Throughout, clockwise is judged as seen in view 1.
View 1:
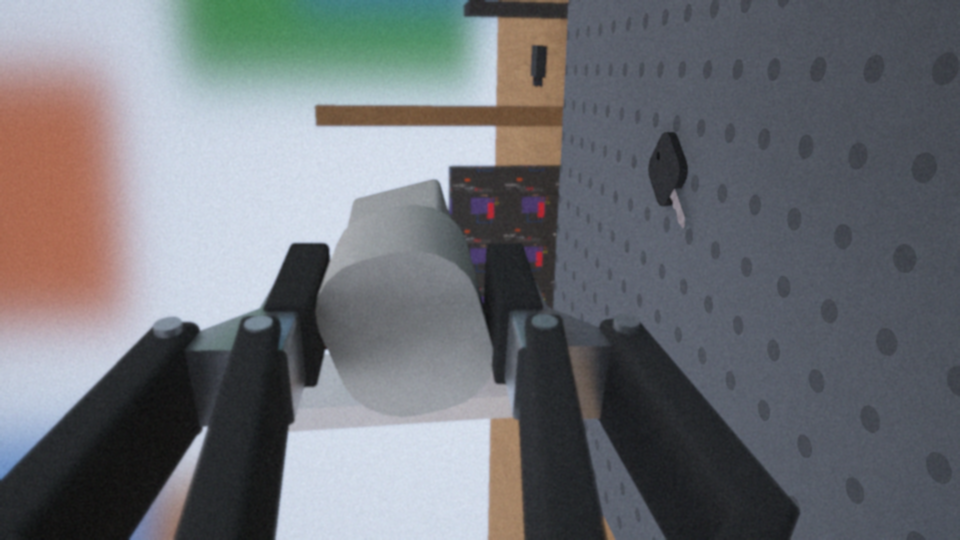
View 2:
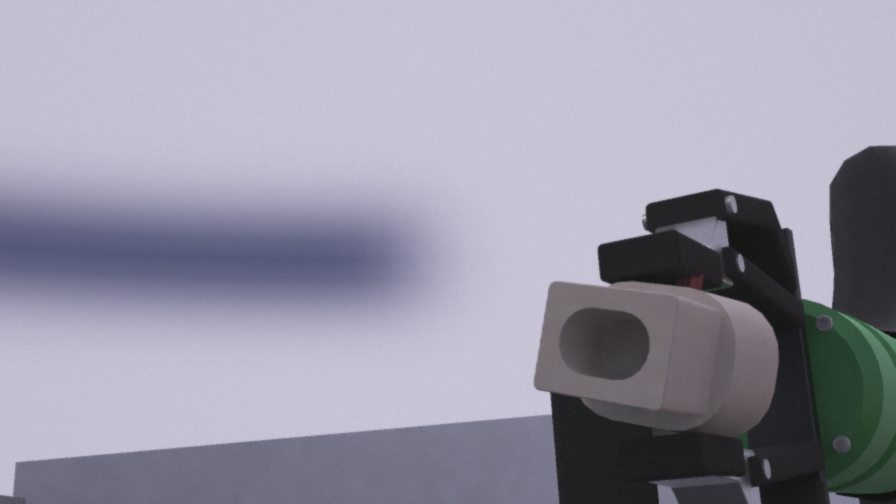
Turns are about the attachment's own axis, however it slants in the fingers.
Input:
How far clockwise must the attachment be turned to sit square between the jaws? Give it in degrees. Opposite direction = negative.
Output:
+16.0
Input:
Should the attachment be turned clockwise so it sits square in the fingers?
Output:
Yes
